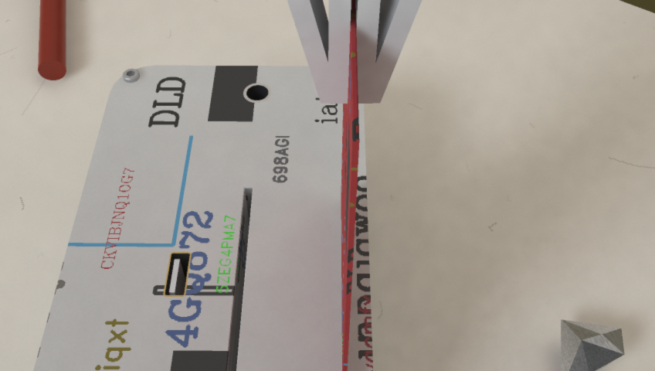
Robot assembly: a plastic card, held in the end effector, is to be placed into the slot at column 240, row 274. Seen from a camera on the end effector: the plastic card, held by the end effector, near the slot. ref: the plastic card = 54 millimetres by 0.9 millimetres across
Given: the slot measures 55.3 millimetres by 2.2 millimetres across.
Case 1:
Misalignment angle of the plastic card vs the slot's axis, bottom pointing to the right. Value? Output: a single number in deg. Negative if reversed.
0
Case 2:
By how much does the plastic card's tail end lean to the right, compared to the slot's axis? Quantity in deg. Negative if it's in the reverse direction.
0
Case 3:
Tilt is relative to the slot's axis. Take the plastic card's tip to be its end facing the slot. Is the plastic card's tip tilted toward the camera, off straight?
No.
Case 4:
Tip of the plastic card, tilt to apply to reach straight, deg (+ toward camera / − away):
2°
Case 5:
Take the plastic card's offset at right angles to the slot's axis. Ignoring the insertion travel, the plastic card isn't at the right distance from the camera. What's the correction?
Move it farther from the camera.
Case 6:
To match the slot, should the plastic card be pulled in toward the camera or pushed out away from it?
Pushed out
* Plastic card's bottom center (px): (343, 282)
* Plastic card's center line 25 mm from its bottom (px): (345, 226)
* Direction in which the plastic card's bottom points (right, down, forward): [0.00, 0.60, 0.80]
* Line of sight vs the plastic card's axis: 29°
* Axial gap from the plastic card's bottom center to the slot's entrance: 1 mm
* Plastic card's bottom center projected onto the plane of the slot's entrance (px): (343, 285)
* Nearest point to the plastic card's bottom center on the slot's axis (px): (240, 271)
